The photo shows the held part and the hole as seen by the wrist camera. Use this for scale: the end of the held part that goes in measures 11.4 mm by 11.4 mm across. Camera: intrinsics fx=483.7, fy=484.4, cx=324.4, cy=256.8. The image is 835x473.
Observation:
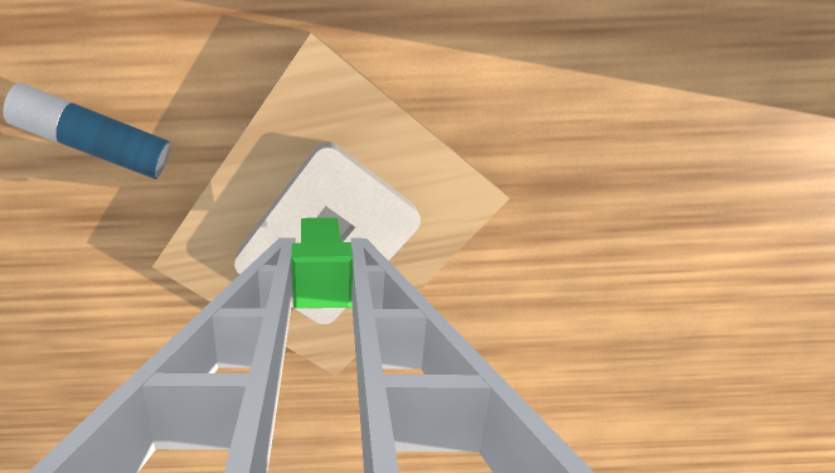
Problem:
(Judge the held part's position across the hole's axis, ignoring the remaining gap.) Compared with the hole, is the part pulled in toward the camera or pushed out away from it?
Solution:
Pulled in

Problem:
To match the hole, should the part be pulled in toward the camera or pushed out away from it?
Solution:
Pushed out

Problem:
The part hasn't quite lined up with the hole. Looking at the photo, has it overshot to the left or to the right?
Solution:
It has overshot to the left.

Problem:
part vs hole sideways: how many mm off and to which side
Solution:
3.2 mm, left

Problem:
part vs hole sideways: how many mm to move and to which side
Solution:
3.2 mm, right

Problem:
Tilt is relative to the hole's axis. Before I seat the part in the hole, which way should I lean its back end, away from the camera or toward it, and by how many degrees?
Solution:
Toward the camera, by 2 degrees.

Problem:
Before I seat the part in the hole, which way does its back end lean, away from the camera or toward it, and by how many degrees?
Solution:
Away from the camera, by 2 degrees.

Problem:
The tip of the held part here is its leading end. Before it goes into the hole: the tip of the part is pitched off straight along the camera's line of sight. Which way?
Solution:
Toward the lens
